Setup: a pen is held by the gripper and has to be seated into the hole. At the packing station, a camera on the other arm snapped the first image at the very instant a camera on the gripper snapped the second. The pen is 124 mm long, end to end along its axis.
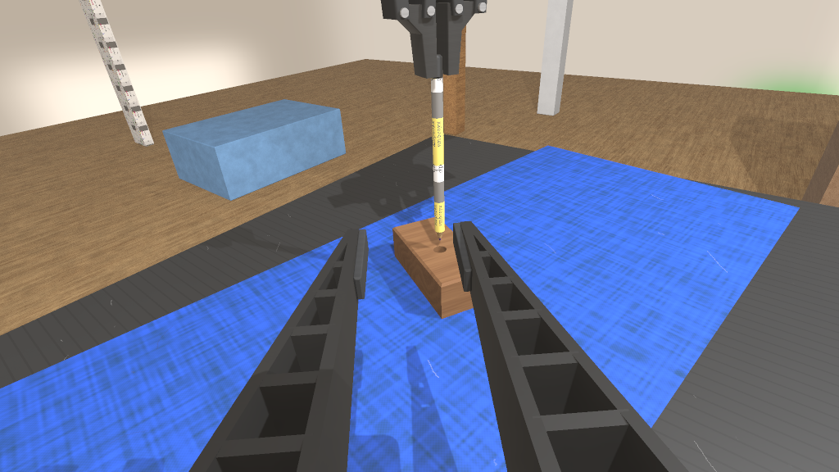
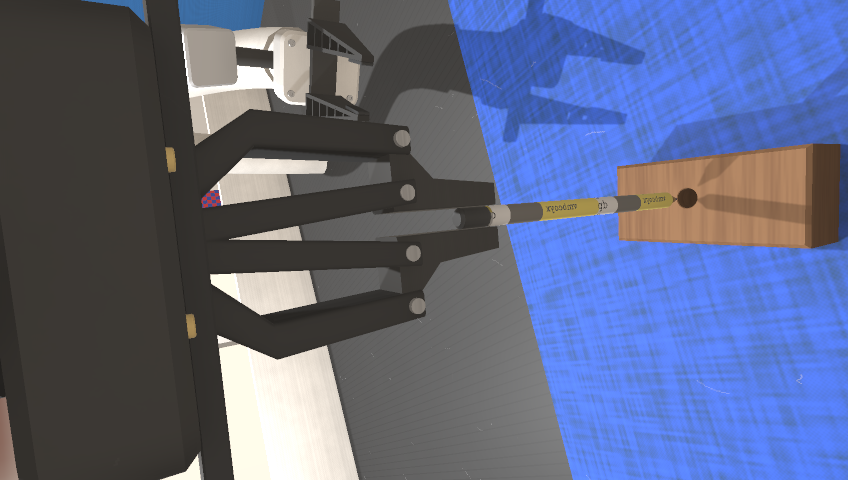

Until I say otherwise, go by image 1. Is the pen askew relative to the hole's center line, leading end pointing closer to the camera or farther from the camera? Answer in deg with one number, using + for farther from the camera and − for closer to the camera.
0
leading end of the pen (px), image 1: (439, 240)
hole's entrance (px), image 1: (439, 249)
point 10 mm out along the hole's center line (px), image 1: (439, 237)
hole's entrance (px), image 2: (687, 198)
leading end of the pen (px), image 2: (676, 199)
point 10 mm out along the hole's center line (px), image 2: (674, 199)
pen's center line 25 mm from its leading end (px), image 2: (643, 202)
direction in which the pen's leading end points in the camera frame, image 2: [0.85, -0.11, 0.51]
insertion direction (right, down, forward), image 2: [0.85, -0.11, 0.51]
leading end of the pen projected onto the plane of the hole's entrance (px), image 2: (685, 198)
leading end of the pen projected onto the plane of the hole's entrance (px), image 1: (440, 249)
